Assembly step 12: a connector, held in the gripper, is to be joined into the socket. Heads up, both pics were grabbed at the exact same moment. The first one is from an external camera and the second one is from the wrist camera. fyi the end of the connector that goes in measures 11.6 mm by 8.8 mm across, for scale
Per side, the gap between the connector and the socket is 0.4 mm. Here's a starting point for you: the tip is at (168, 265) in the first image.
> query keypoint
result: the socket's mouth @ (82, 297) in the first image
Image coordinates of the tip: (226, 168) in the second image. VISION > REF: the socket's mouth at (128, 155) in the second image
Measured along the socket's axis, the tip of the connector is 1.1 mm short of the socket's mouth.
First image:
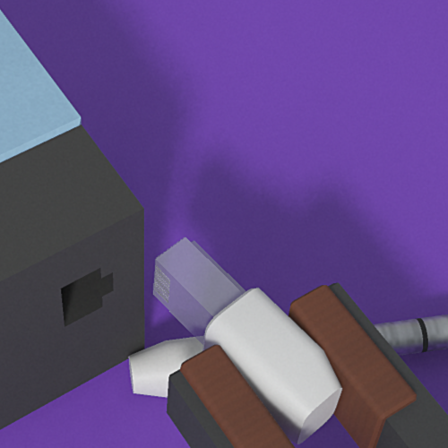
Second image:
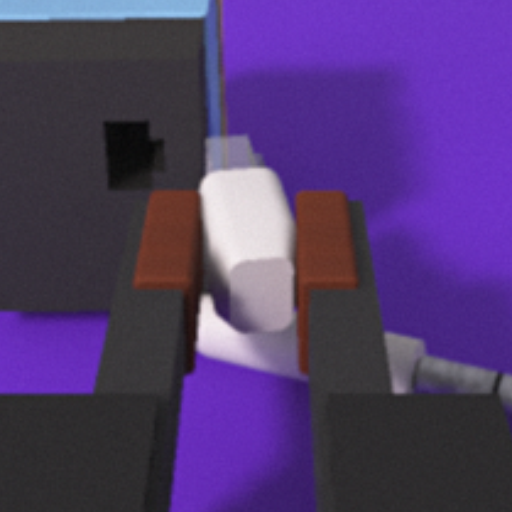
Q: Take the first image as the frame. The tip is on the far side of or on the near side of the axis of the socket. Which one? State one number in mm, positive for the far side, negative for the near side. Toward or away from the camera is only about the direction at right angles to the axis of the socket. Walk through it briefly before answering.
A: The first image: tip at (168, 265), socket at (82, 297)
The second image: tip at (226, 168), socket at (128, 155)
Let g be the gap along the axis, d the offset away from the first image's camera, and s the offset to the right in the first image
s ≈ 14.7 mm
In the first image it looks 3.7 mm out along the axis: 0.89 g + 0.46 d - 0.02 s = 3.7
In the second image it looks 15.9 mm across the axis (right is positive): 0.55 d + 0.84 s = 15.9
Solving: g = 1.1 mm, d = 6.5 mm
Answer: 6.5

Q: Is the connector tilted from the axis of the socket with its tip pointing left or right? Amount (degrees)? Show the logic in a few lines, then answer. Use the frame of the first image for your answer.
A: Tip at (168, 265)
30 mm back along its center line: (292, 389)
If it were straight, that would be at (269, 402)
The difference has a component of 27.0 px right
At about 6.32 px/mm, that's 27.0 / 6.32 = 4.3 mm
Its back end leans asin(4.3 / 30) = 8° that way, so its tip points left
Answer: left, 8°

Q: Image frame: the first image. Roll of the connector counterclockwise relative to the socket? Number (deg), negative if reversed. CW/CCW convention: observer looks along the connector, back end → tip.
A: -1

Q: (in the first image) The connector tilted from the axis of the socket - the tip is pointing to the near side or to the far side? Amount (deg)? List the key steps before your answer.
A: If it were straight, the connector would be seen about 64° from end-on
It's seen about 69° from end-on
Its back end leans 69 - 64 = 5° to the far side, so its tip points to the near side
Answer: near side, 5°
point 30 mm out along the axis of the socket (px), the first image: (180, 443)
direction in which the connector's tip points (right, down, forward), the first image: [-0.67, -0.61, 0.42]
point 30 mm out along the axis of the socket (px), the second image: (104, 251)
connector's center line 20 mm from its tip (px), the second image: (244, 232)
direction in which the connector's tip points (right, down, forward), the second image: [-0.16, -0.41, 0.90]
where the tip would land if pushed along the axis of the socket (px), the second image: (227, 165)
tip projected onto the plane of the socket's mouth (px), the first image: (164, 260)
